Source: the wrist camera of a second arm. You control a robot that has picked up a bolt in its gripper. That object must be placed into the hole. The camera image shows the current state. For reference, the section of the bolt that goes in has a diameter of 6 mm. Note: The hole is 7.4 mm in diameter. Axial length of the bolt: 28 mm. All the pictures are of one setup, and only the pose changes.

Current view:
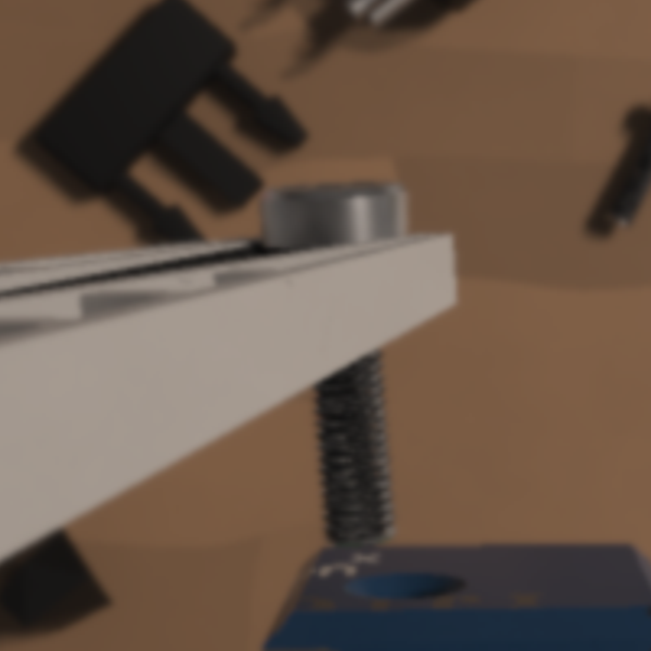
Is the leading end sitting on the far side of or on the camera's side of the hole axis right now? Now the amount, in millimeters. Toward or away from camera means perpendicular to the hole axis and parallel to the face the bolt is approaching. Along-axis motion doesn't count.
far side, 0.8 mm

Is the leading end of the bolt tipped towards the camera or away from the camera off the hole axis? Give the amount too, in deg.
away, 5 degrees

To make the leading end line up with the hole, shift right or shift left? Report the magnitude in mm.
right, 3.6 mm
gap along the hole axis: 3.9 mm

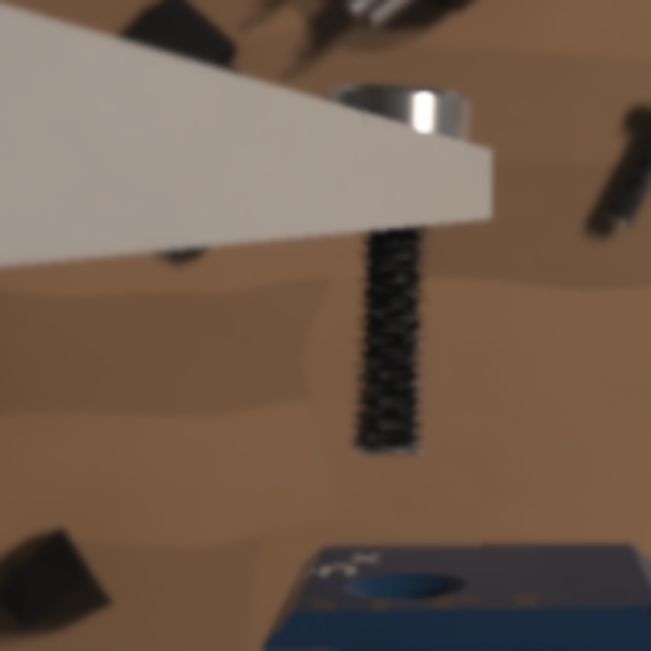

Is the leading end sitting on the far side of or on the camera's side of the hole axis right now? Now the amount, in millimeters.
camera's side, 0.6 mm

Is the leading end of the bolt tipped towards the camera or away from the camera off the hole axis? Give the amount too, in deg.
towards, 2 degrees

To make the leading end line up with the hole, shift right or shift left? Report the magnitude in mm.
right, 1.3 mm
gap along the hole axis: 11.1 mm

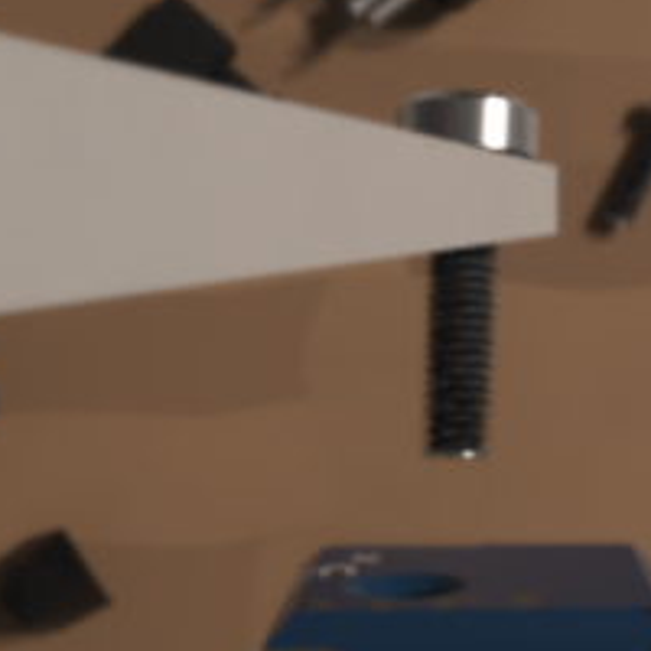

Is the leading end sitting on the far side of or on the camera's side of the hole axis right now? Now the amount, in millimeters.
camera's side, 1.5 mm

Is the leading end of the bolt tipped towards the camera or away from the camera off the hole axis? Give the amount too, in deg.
towards, 10 degrees

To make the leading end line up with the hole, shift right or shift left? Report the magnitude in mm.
left, 4.0 mm
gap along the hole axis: 10.6 mm

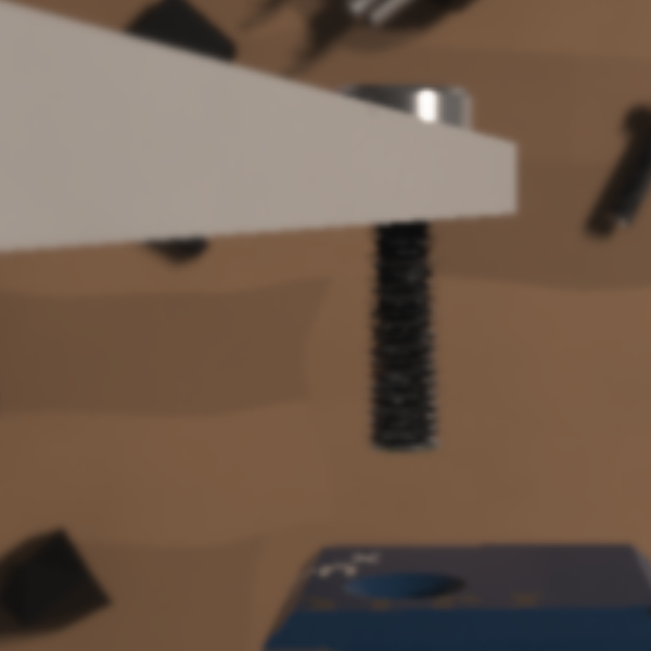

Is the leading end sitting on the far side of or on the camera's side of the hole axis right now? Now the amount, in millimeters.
0.0 mm

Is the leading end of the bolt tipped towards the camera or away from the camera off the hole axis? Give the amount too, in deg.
0 degrees

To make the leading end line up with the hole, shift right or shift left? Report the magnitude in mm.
0.0 mm
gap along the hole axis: 11.3 mm

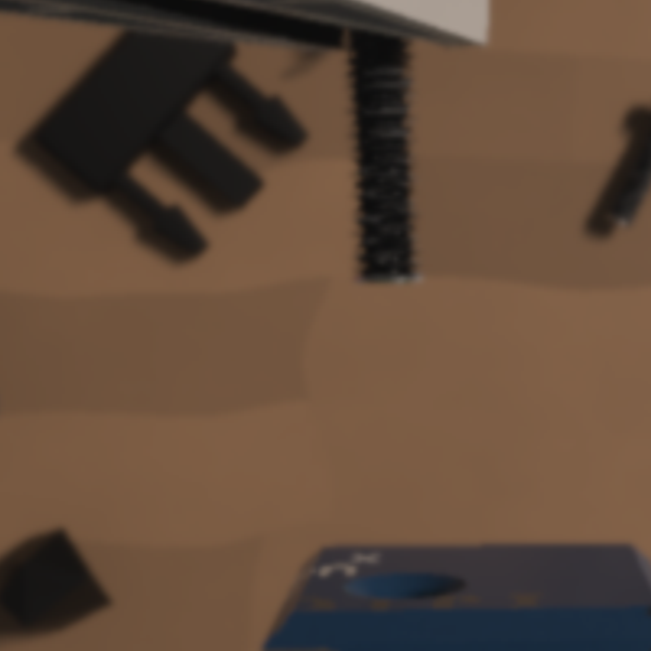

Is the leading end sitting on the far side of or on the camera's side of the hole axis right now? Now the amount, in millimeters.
far side, 3.2 mm

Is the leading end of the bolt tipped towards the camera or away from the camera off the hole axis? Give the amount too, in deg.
away, 1 degree

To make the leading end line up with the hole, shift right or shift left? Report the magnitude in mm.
right, 1.2 mm
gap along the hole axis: 24.4 mm

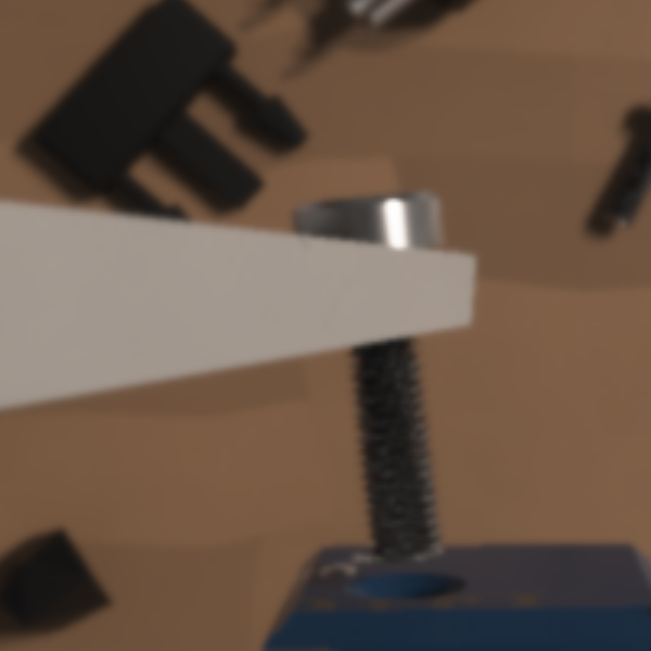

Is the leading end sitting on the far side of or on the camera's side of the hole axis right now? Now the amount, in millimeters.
camera's side, 2.7 mm

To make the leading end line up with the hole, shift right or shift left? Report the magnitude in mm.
left, 0.2 mm
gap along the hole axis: 3.0 mm

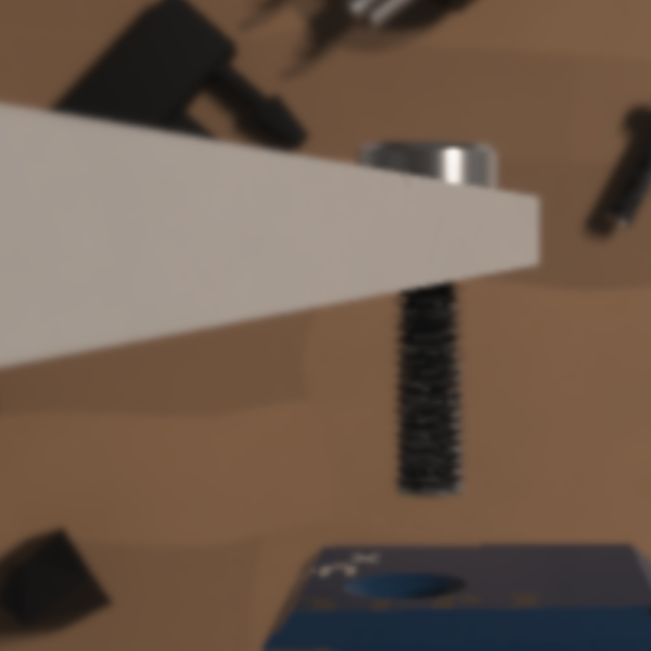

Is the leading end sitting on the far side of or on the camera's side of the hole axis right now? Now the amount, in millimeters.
far side, 3.2 mm

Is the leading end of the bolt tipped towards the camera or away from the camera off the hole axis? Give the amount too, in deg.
0 degrees

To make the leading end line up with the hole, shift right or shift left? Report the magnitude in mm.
left, 2.0 mm
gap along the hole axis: 7.2 mm

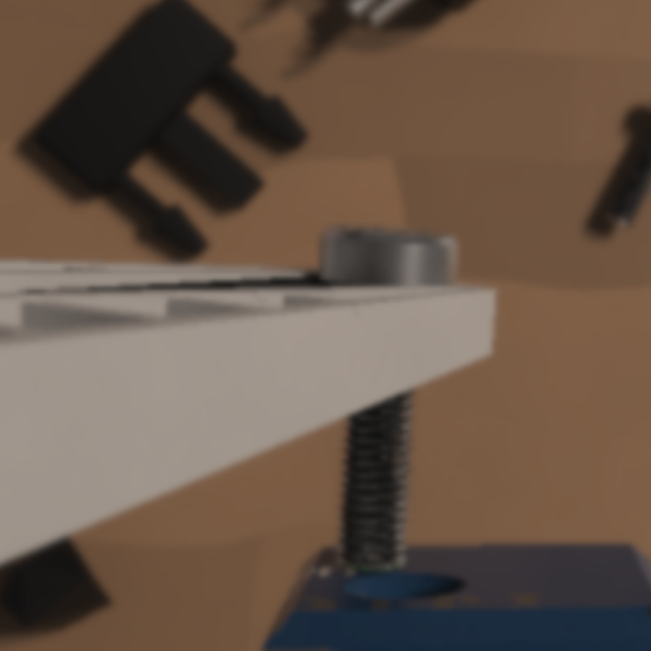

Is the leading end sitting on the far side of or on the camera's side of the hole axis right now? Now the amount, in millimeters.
far side, 7.6 mm

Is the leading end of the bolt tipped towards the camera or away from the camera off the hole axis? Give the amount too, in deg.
away, 3 degrees

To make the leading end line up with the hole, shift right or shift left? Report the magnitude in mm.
right, 2.9 mm
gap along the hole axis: 0.4 mm
